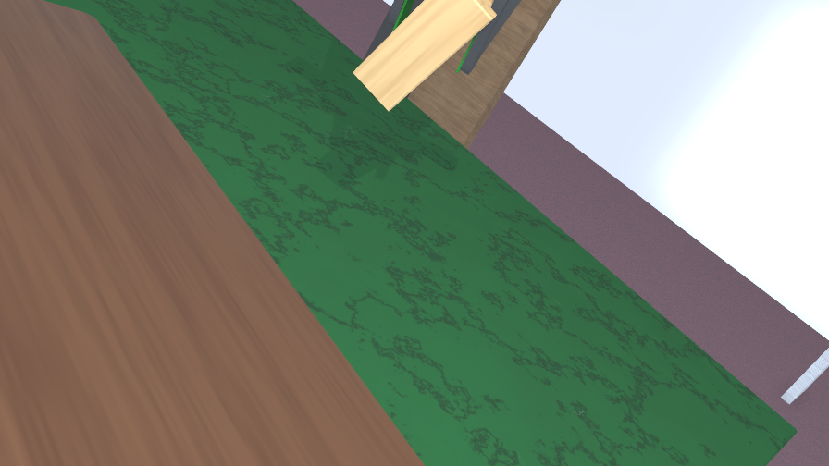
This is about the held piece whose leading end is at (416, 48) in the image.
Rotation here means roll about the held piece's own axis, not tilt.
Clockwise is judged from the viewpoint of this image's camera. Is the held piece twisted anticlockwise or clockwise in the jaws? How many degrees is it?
clockwise, 19°
